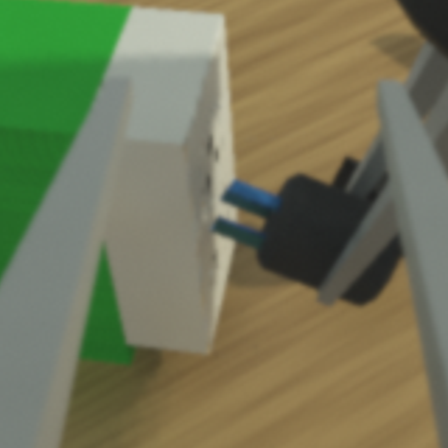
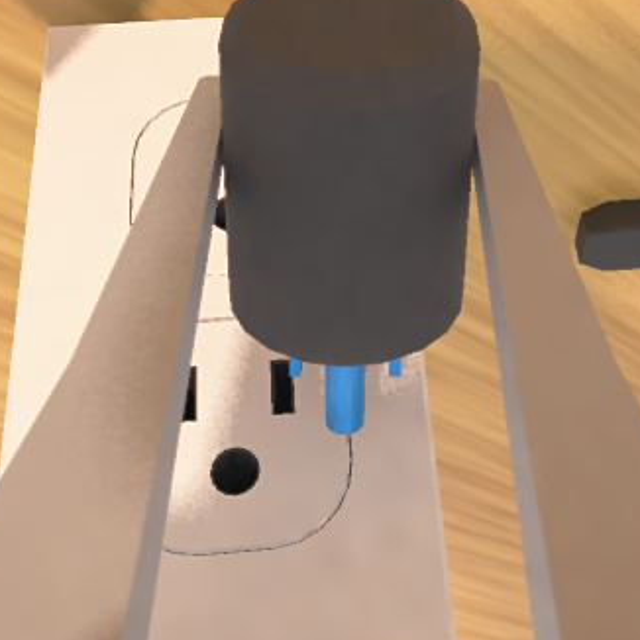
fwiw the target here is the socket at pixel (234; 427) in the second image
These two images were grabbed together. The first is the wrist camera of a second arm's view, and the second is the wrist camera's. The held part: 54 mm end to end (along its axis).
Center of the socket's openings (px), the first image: (211, 157)
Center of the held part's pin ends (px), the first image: (224, 197)
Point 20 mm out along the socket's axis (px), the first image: (275, 164)
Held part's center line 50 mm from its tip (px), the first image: (375, 257)
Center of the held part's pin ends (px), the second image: (345, 389)
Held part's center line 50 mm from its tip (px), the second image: (349, 41)
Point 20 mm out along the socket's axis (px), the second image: (220, 356)
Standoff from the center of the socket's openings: 6.6 mm
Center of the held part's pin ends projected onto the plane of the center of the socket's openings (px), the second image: (346, 411)
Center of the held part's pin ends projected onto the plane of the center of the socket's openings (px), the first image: (202, 195)

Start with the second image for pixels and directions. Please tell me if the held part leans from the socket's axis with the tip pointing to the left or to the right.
Left

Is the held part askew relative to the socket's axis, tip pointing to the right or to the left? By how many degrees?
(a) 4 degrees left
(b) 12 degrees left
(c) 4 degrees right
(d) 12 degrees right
a

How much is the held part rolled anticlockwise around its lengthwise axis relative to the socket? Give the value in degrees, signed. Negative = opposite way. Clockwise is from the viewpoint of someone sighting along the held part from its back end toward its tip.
-4

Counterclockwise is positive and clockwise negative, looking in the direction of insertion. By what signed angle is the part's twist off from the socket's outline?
-4°

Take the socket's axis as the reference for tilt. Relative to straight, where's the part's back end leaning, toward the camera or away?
It's leaning away from the camera.
